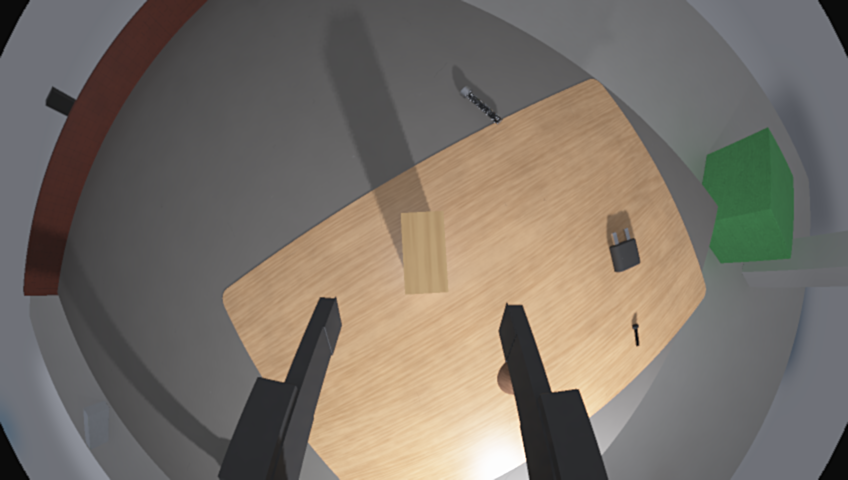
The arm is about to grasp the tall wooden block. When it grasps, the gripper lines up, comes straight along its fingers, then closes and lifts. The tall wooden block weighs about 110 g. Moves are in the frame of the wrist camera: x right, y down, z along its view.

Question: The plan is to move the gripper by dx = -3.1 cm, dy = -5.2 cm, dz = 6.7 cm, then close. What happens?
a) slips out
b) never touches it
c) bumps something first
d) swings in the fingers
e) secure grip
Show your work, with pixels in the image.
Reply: Open fingertips: [326, 227] and [442, 231]
Their height above the table: 8.2 cm
Way in: a finger hits the tall wooden block at [442, 264].
Answer: c
